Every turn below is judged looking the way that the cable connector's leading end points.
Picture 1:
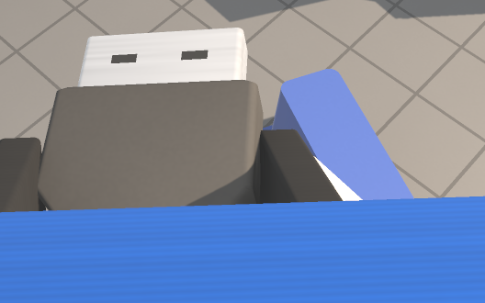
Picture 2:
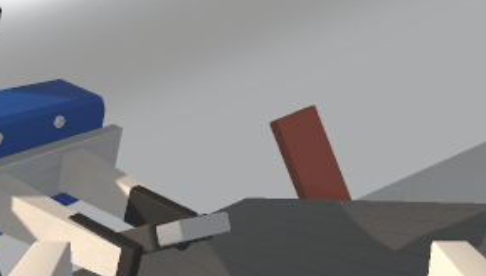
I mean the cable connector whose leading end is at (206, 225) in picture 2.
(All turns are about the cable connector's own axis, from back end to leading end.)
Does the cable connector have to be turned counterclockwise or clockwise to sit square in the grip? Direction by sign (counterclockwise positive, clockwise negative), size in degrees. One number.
-13
